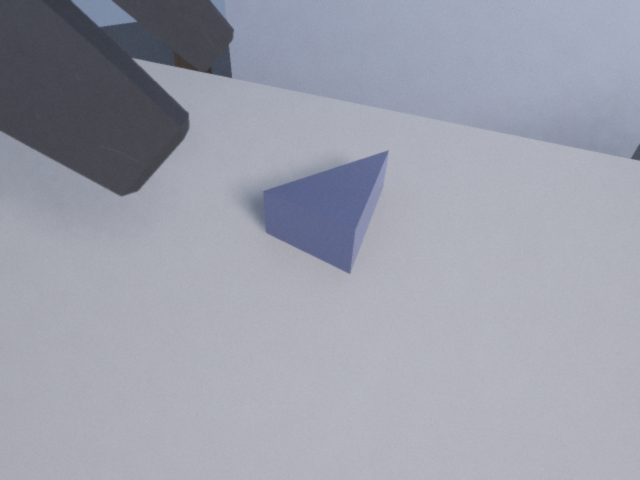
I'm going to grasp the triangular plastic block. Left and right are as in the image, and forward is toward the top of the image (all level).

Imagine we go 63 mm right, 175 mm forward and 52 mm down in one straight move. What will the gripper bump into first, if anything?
Nothing
